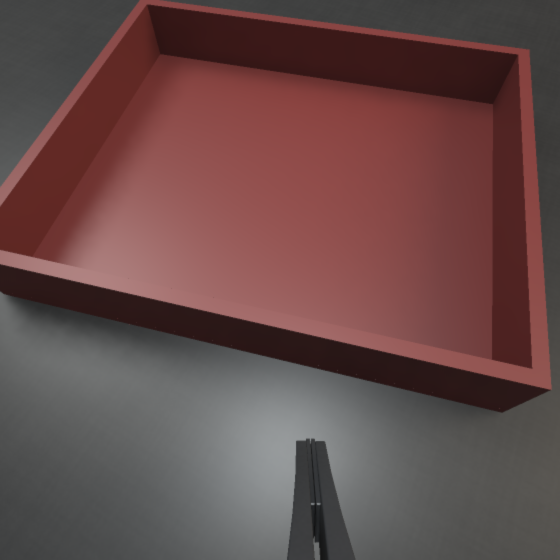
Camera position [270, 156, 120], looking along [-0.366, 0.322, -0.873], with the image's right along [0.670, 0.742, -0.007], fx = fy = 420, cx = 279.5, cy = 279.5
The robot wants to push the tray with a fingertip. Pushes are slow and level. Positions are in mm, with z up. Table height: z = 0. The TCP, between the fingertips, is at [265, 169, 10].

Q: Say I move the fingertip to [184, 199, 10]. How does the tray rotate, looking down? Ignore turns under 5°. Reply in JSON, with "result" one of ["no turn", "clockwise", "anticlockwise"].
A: {"result": "clockwise"}
